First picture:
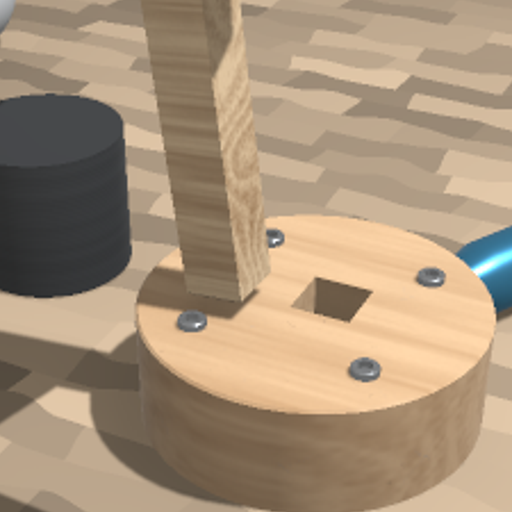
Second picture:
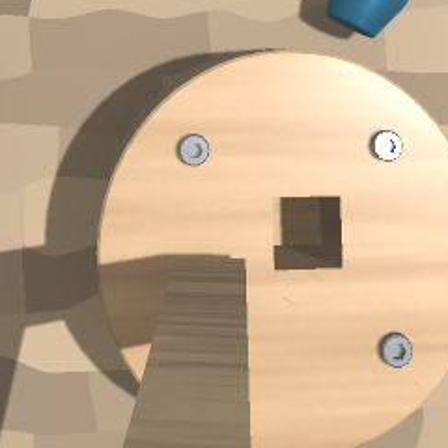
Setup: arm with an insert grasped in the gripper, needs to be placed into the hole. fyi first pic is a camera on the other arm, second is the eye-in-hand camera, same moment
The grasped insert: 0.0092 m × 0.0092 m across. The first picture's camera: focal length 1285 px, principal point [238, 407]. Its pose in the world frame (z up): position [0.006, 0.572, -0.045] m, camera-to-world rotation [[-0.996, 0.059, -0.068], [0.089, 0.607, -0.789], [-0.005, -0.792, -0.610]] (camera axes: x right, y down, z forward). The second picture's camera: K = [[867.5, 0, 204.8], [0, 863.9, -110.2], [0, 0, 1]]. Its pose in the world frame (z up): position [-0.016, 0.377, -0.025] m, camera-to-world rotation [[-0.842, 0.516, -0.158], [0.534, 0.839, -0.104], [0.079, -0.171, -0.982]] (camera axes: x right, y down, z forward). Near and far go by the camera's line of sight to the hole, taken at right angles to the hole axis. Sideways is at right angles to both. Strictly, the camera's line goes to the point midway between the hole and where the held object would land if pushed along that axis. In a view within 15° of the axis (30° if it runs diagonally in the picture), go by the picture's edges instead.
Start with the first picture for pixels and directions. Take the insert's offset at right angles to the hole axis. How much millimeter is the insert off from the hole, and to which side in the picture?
15.3 mm to the left

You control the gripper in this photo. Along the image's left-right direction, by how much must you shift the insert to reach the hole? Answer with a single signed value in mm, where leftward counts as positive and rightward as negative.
-15.3 mm

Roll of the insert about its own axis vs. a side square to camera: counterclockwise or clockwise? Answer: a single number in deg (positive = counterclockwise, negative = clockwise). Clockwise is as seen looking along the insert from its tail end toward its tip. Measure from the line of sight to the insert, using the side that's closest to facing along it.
-33

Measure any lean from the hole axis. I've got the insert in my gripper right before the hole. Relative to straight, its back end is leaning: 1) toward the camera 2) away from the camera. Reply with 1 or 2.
2

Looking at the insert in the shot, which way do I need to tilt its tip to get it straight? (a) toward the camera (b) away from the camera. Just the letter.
b

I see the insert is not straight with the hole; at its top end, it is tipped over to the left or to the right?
It is tipped to the left.

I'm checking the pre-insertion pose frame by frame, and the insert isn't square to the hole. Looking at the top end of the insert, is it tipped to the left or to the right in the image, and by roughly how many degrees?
To the left, about 6°

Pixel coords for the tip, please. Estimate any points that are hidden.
[229, 285]

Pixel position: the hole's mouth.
[332, 299]

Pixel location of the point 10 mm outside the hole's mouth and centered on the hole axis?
[334, 240]

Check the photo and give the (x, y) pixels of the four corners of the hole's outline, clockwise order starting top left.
[315, 276], [373, 291], [349, 322], [289, 307]

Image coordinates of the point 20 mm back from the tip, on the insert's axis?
[212, 161]

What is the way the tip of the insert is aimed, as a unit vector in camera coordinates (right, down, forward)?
[0.11, 0.81, 0.57]

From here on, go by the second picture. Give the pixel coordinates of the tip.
[210, 293]

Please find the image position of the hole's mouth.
[307, 232]

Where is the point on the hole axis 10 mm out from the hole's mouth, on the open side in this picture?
[322, 249]

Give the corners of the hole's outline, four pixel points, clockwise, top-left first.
[272, 197], [340, 195], [342, 268], [274, 270]

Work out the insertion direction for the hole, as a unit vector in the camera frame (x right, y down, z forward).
[-0.08, 0.17, 0.98]

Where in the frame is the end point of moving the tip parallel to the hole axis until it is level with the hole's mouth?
[208, 288]

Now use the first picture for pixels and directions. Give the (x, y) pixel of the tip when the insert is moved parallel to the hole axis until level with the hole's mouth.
[229, 298]
